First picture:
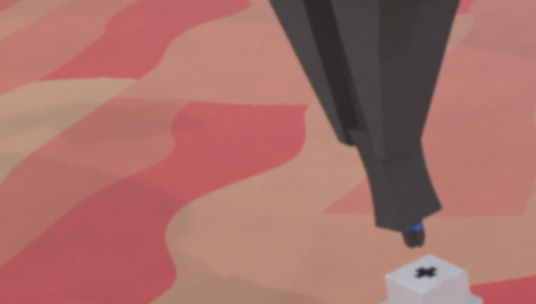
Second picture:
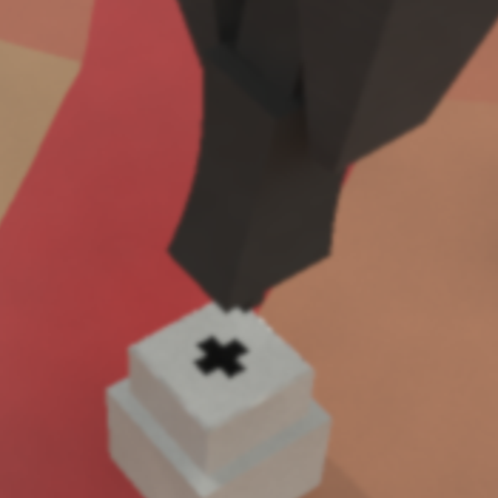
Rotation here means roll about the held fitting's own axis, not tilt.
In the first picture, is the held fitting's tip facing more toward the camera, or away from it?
Away
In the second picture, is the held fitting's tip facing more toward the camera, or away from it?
Away
